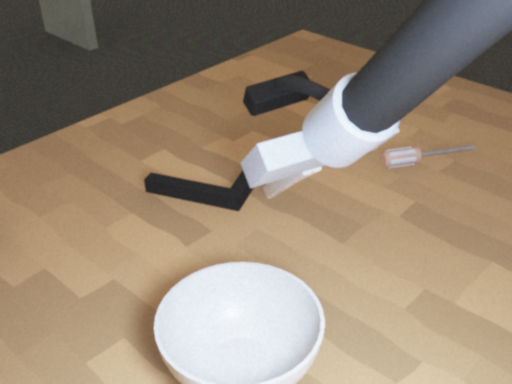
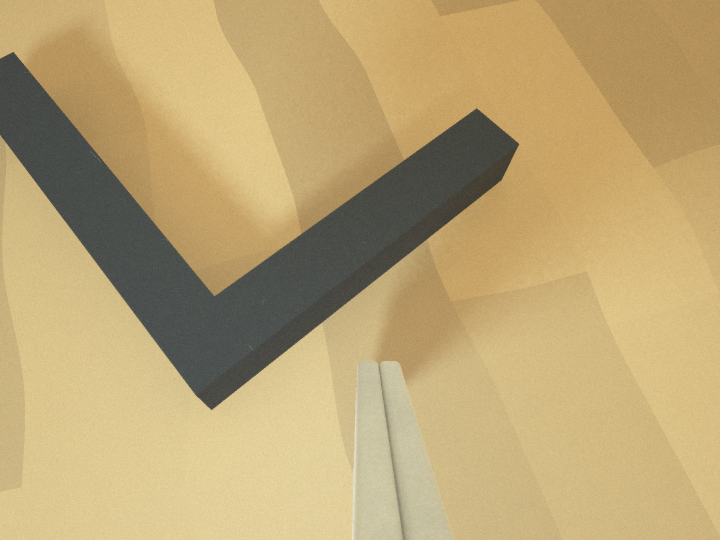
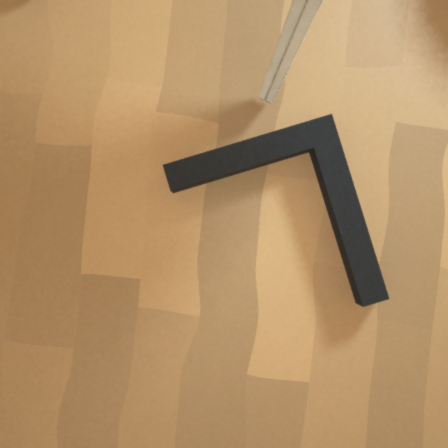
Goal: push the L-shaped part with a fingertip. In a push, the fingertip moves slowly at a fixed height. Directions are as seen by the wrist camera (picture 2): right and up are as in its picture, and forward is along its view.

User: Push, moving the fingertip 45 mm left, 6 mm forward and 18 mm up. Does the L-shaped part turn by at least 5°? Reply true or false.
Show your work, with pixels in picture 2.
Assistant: The push goes from (377, 385) to (205, 312).
In picture 2, it goes mostly left.
The center of mass is at (224, 222).
The push's line passes below the center of mass.
Pushing left, below the center of mass, turns it clockwise.
Answer: true
